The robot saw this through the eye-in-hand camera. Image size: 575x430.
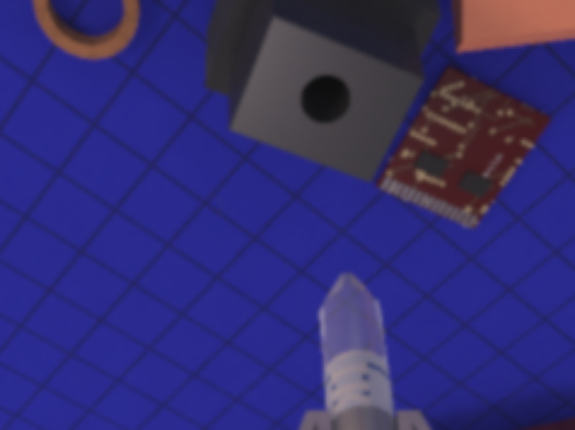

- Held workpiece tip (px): [346, 278]
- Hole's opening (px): [325, 99]
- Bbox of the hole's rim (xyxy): [300, 74, 350, 123]
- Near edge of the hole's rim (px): [323, 74]
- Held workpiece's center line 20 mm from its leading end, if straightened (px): [355, 362]
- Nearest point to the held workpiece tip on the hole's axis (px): [344, 297]
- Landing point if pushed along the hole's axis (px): [326, 81]
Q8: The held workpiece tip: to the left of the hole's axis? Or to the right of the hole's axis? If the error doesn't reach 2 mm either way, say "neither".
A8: neither
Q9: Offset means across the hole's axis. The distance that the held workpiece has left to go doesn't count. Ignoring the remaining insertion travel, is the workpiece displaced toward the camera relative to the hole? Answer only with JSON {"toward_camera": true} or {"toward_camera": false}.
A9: {"toward_camera": true}
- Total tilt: 0 deg
